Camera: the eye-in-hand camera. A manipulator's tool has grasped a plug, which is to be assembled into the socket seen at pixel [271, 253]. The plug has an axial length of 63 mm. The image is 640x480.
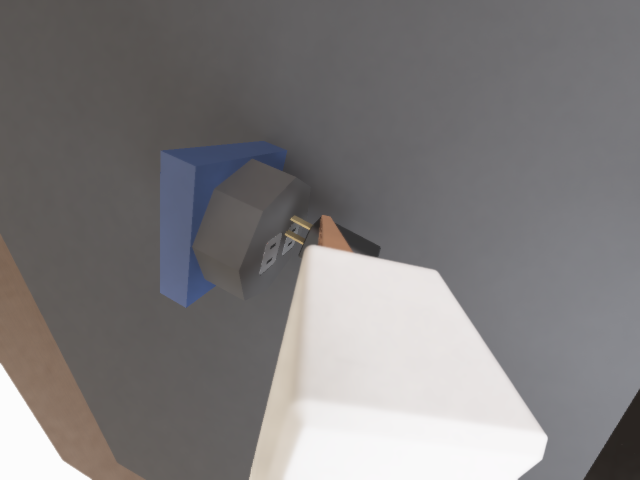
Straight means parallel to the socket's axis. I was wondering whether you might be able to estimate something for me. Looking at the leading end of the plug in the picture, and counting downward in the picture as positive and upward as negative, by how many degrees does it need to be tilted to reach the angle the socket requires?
+2.8°
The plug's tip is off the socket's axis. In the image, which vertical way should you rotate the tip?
Down
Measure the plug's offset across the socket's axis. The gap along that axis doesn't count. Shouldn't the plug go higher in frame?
No
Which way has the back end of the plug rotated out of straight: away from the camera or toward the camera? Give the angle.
Away from the camera, 5.4°
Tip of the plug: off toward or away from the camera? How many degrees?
Toward, 5.4°
